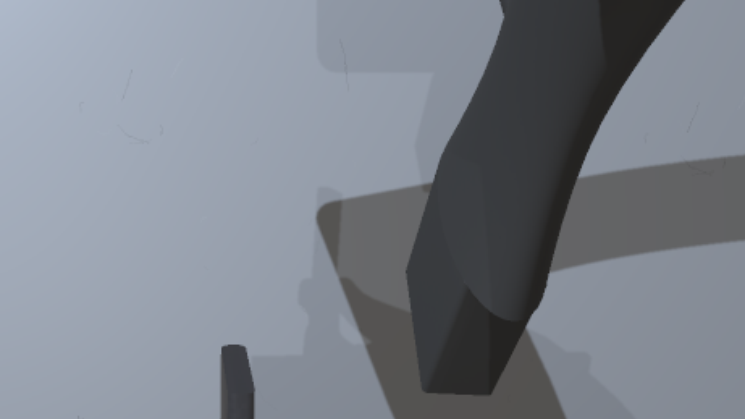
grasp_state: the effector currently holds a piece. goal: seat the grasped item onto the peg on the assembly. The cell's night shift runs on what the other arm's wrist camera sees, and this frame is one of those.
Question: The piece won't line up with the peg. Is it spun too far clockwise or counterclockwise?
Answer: It's spun 4° too far clockwise.
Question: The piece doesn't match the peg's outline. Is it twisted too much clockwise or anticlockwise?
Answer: clockwise
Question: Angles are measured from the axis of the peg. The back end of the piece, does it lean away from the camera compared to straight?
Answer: No
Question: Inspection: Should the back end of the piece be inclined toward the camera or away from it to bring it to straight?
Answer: The back end should be inclined 31° away from the camera.
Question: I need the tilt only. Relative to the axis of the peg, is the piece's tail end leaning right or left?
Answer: Right
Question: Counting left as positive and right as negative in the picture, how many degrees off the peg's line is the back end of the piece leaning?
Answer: -6°
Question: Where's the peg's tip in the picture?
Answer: (237, 367)
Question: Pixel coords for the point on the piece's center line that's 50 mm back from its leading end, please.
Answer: (559, 43)
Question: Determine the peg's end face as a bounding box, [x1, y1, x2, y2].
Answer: [221, 344, 254, 393]
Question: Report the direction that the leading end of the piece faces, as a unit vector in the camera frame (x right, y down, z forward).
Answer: [0.03, 0.62, 0.78]
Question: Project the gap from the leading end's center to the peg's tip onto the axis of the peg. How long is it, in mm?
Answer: 5.8 mm
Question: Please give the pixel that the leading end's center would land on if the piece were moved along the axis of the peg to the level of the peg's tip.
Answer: (442, 366)
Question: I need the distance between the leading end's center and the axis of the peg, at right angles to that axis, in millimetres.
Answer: 29.9 mm
